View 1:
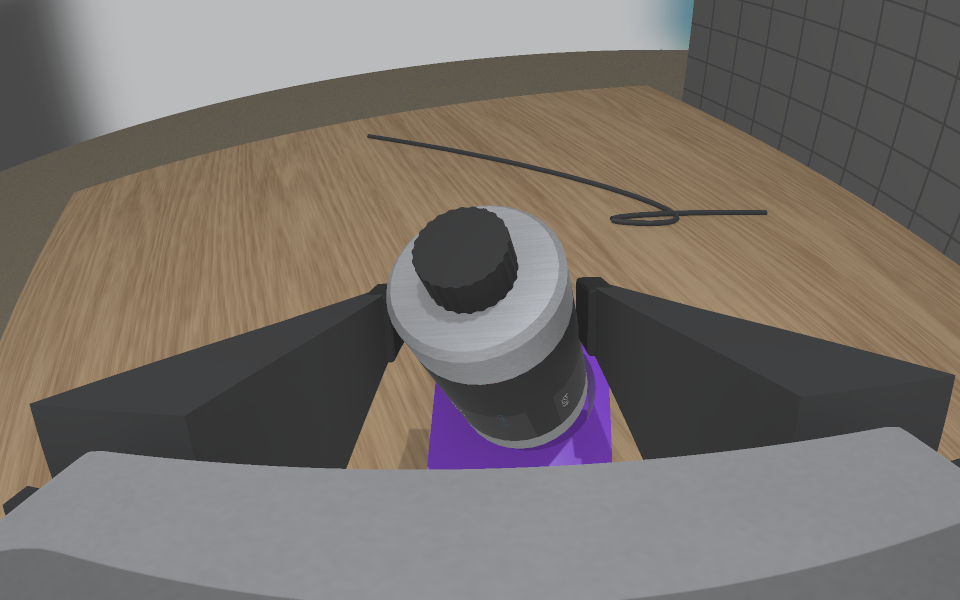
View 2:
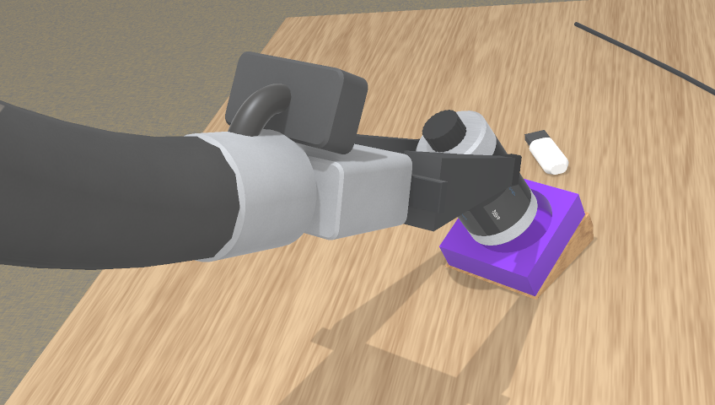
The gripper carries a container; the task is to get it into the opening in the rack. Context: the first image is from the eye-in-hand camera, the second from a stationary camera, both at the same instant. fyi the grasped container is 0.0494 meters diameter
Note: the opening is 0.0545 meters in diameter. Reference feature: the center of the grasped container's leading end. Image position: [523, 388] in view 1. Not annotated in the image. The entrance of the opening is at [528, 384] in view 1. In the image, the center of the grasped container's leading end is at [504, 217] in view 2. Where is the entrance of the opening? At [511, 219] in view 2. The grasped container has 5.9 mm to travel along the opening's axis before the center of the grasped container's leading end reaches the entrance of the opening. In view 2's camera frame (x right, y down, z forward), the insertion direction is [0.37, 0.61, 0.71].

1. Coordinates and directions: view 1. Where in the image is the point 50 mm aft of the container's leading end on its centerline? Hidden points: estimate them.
[496, 326]

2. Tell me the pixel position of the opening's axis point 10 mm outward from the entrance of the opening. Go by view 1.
[529, 374]

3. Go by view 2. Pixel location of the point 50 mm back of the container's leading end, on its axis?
[470, 168]

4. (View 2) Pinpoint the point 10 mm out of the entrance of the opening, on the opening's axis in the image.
[508, 210]

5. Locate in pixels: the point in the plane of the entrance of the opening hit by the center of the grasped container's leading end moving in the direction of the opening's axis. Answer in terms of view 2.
[506, 223]

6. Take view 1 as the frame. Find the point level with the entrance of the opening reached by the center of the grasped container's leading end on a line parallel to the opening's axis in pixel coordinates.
[523, 394]

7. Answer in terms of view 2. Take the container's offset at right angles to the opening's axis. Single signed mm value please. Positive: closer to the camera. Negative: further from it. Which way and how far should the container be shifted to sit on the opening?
-1

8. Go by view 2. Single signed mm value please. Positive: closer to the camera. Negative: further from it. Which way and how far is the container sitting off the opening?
1

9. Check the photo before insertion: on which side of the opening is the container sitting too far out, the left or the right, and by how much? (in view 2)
The left, 4 mm

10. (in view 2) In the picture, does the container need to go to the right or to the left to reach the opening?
It needs to go to the right.

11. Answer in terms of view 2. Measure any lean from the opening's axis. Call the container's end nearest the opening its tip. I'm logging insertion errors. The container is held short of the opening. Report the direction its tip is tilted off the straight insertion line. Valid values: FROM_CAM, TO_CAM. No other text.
TO_CAM

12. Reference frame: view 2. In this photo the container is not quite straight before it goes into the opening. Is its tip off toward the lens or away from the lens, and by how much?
Toward the lens, 8°

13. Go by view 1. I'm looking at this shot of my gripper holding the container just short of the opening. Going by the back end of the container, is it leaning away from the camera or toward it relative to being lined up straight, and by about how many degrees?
Toward the camera, 2°

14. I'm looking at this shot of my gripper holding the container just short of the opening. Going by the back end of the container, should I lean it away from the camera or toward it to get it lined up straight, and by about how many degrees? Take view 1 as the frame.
Away from the camera, 2°

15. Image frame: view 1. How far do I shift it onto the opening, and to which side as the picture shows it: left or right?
2 mm to the right

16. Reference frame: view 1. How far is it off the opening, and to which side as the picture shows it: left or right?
2 mm to the left
